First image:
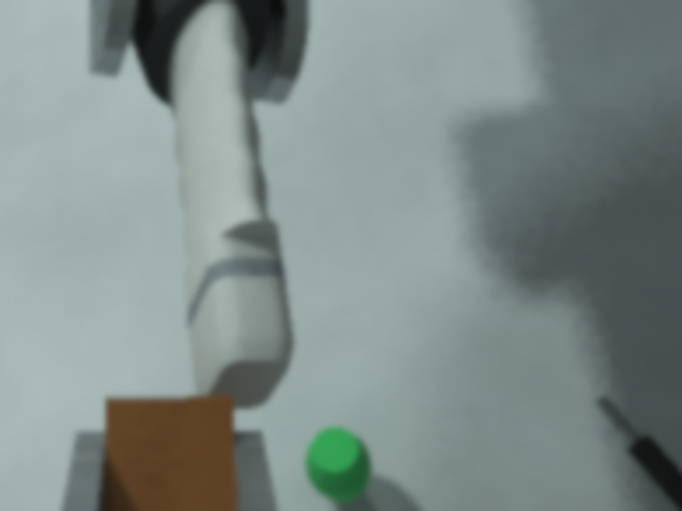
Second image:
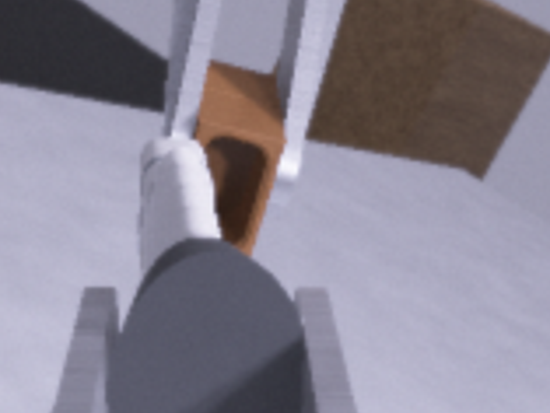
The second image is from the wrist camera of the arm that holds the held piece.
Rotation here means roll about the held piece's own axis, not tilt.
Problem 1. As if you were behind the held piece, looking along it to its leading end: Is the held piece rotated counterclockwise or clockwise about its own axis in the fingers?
clockwise
